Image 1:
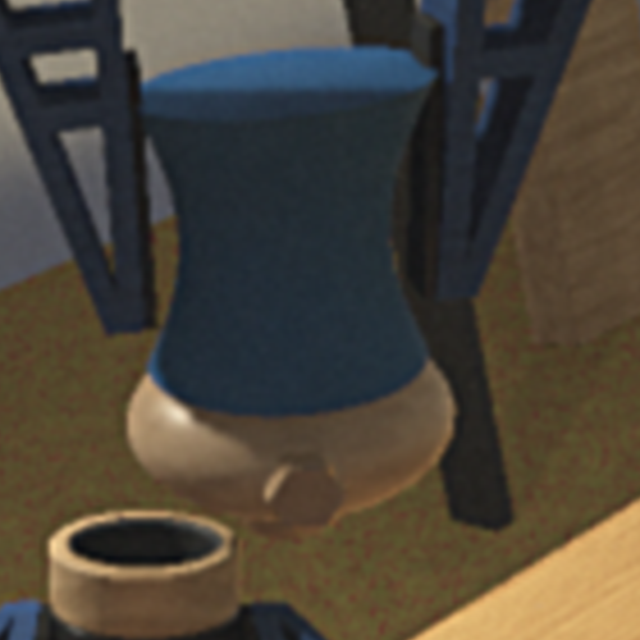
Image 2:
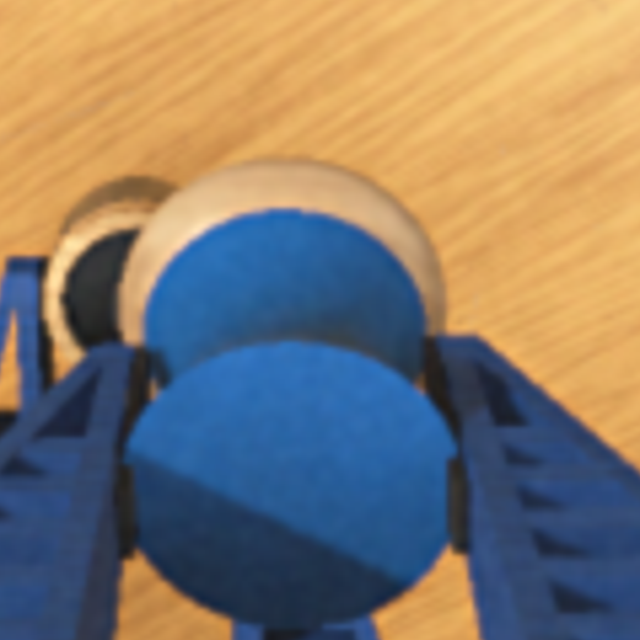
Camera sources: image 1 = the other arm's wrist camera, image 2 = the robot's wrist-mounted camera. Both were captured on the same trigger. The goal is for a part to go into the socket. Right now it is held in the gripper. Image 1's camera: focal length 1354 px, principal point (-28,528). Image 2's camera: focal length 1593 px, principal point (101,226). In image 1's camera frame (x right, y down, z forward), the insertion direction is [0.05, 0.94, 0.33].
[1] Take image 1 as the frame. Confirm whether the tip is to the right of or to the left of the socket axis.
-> right
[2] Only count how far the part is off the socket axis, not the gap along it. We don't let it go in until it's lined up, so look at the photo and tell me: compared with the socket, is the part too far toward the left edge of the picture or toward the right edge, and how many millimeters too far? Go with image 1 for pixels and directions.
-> Toward the right edge, 16.7 mm
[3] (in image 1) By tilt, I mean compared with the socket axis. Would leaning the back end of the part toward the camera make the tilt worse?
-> Yes
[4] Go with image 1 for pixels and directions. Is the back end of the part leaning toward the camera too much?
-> Yes
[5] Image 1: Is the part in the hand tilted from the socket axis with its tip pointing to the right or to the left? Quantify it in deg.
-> 3° right
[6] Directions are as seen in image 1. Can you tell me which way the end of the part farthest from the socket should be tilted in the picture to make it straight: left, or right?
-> Right
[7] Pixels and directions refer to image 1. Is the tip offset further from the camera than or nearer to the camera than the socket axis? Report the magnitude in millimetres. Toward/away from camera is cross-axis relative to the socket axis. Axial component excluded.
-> 6.1 mm further
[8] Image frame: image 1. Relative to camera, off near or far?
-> Far
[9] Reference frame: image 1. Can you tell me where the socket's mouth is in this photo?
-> (143,541)
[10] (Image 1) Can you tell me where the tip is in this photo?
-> (288,515)
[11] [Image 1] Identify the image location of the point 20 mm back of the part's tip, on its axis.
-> (285,358)
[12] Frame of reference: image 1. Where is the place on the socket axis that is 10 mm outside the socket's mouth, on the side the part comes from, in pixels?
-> (142,458)
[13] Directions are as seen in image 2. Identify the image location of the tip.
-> (280,260)
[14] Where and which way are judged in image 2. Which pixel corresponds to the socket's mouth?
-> (136,301)
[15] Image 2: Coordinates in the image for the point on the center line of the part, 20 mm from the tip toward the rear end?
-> (283,338)
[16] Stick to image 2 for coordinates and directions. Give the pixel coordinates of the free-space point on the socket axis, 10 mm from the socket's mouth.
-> (135,325)
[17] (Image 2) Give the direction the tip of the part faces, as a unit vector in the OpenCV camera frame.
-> [0.09, -0.39, 0.92]
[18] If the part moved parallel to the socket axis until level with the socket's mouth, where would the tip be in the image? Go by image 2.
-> (279,258)
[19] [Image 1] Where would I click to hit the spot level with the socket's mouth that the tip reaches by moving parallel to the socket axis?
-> (288,525)
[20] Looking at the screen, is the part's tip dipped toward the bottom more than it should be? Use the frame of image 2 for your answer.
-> No
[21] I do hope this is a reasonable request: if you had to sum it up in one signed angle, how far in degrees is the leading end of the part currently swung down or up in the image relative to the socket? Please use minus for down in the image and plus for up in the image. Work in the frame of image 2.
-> +11°
